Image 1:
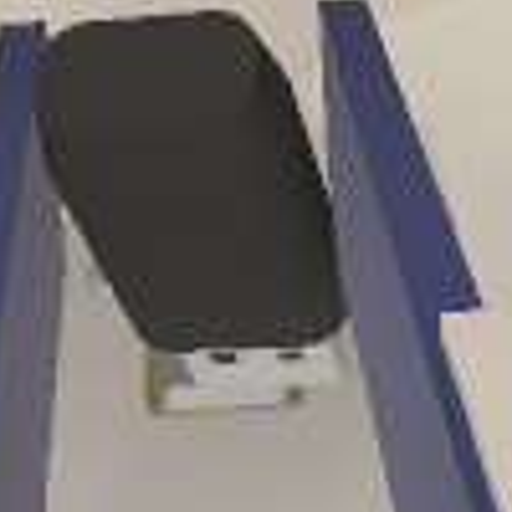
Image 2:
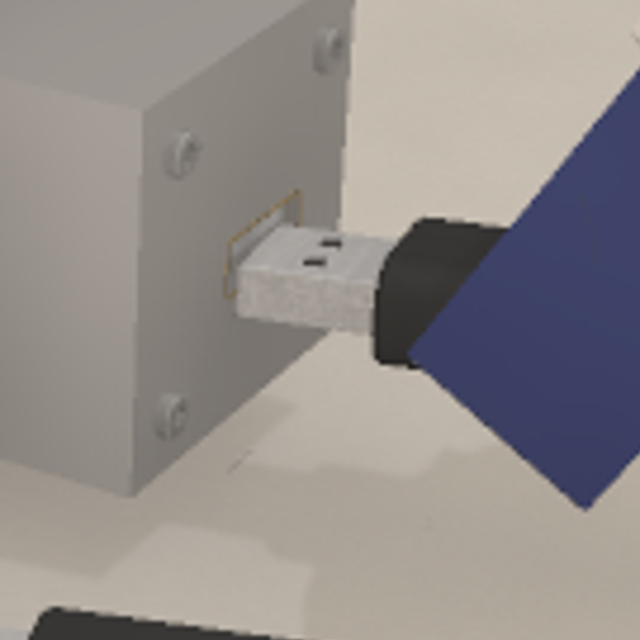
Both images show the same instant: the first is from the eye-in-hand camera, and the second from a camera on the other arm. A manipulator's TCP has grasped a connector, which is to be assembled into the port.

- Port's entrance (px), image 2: (263, 243)
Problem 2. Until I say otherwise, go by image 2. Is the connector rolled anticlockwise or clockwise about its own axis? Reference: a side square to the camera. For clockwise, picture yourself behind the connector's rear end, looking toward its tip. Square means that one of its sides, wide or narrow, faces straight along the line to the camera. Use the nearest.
Anticlockwise
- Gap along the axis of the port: 1.4 mm
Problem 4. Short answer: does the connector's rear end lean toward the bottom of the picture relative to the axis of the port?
No
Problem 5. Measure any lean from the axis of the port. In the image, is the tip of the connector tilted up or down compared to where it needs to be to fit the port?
down
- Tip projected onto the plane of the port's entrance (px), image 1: (271, 367)
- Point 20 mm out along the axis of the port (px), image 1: (222, 245)
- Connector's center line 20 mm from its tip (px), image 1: (218, 239)
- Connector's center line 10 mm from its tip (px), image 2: (372, 285)
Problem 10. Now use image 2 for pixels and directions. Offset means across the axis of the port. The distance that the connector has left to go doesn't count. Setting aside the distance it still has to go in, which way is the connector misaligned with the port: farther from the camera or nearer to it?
Nearer
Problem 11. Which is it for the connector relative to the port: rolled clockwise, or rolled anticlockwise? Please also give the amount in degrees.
7 deg clockwise
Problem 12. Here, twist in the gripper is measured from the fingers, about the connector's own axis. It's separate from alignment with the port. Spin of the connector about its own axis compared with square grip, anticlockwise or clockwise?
Clockwise
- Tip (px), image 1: (271, 359)
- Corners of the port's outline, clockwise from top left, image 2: (229, 245), (299, 191), (296, 242), (226, 297)
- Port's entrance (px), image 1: (224, 376)
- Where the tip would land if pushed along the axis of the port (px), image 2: (240, 265)
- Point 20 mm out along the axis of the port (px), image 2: (480, 300)
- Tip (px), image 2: (255, 269)
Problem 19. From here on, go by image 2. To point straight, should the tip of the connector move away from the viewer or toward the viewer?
away
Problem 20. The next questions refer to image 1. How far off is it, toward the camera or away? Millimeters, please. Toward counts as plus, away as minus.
-0.8 mm
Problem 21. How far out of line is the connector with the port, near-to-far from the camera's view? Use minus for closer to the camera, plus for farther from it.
+0.8 mm
